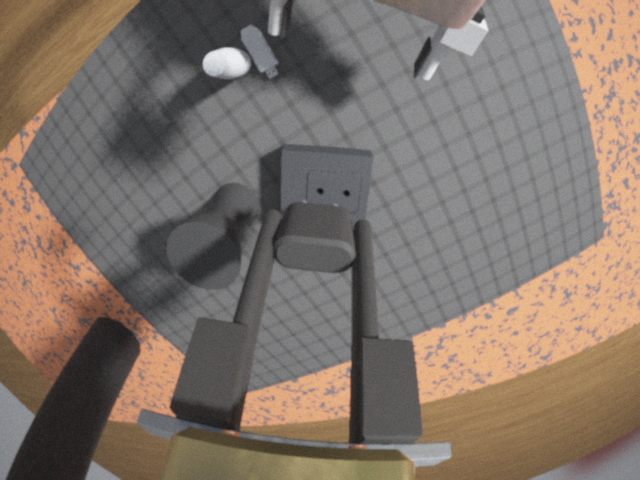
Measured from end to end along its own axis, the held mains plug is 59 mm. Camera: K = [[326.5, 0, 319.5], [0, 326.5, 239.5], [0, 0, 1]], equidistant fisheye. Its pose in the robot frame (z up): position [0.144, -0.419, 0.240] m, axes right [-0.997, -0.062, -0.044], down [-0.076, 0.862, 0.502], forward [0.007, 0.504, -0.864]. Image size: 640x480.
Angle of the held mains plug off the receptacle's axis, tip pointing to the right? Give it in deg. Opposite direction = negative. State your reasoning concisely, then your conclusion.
Tip at x=319, y=204
50 mm back along its center line: x=314, y=247
If it were straight, that would be at x=314, y=247
The difference has a component of 0.7 px to the right
At about 2.07 px/mm, that's 0.7 / 2.07 = 0.3 mm
Its back end leans asin(0.3 / 50) = 0° that way
Answer: 0

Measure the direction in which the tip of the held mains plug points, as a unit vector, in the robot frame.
[0.01, 0.00, -1.00]

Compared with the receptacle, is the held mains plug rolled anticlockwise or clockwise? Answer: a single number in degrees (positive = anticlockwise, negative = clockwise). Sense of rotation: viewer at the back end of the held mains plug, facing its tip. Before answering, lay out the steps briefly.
Across its tip, its midline runs from x=300, y=202 to x=337, y=206
Matched to the receptacle, that would run from x=300, y=203 to x=337, y=206
So it's rolled about 2° clockwise
Answer: -2

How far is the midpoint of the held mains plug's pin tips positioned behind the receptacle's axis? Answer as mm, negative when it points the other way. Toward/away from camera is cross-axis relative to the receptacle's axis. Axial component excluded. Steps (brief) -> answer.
Tip at x=319, y=204, receptacle at x=333, y=192
Gap along the axis ≈ 34.8 mm
Pushed straight in, it lands at x=321, y=185
Its miss has a component of 6.5 px toward the viewer
Scale that way ≈ 1.3 px/mm
Offset = 6.5 / 1.3 = 5.0 mm
Answer: -5.0

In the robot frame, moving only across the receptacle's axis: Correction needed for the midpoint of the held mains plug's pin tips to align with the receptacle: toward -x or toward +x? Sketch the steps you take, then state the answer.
Move to the right ≈ 8.8 mm, along [-1.00, -0.01, 0.00]
Move away from the viewer ≈ 5.0 mm, along [-0.01, 1.00, 0.00]
x: 8.8 × -1.0 + 5.0 × -0.01 = -8.9 mm
Answer: -x

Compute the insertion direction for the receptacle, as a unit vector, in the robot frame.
[0.00, 0.00, -1.00]

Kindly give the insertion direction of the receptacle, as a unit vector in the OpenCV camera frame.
[0.04, -0.50, 0.86]

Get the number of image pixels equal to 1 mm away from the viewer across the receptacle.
1.3

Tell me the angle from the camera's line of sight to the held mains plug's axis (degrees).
24°

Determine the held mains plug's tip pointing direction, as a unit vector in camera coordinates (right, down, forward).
[0.04, -0.50, 0.86]

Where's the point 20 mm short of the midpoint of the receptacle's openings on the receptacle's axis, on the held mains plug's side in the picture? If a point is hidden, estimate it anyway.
x=332, y=203
